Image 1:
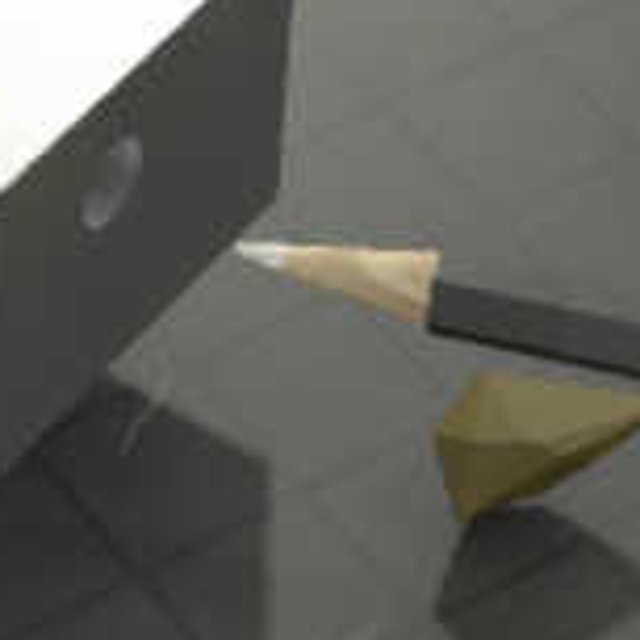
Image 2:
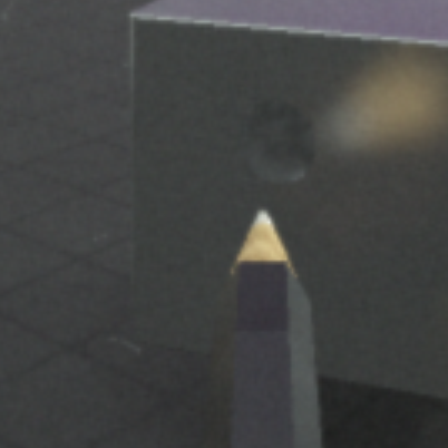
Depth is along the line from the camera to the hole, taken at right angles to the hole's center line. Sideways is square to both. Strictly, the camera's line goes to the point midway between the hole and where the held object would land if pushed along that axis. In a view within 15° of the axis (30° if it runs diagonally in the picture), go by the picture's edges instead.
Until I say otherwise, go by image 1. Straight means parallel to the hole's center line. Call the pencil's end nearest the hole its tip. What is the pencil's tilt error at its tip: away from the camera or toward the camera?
The tip is off by 13° toward the camera.
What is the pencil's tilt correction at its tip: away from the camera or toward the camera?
The tip needs 13° away from the camera.
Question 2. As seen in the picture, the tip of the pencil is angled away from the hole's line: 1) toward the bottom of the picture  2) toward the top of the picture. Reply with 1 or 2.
1
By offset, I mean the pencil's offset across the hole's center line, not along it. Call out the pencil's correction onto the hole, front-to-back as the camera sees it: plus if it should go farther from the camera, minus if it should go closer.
-5.1 mm
